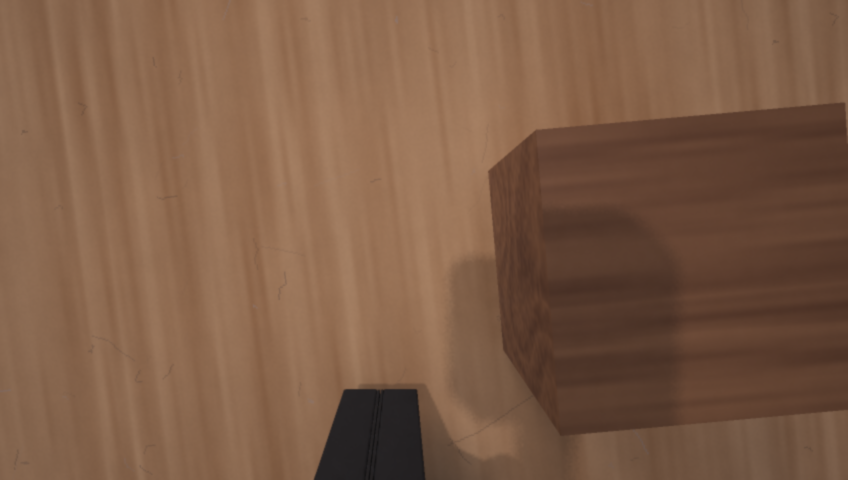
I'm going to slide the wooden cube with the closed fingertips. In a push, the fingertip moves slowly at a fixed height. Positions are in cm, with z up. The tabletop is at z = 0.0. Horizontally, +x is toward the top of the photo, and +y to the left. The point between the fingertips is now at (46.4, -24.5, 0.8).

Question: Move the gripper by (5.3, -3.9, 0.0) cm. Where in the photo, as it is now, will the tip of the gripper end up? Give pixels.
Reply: (540, 192)

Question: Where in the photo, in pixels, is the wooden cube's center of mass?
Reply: (628, 259)

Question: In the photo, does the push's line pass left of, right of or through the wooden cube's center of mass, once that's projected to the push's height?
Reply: Left of it

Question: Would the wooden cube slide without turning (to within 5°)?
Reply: No.

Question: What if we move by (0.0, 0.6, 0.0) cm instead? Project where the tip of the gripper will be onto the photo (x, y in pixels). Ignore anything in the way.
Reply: (356, 409)
